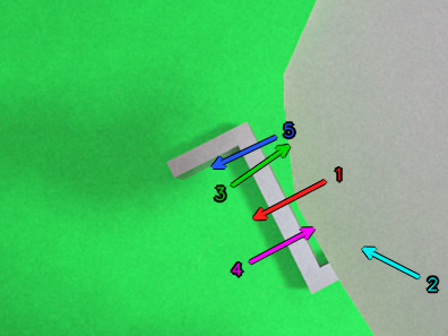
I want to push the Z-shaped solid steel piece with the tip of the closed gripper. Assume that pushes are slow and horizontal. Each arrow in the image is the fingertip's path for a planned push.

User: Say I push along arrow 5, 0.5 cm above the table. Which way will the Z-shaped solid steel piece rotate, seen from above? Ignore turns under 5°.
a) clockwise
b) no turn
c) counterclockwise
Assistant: c
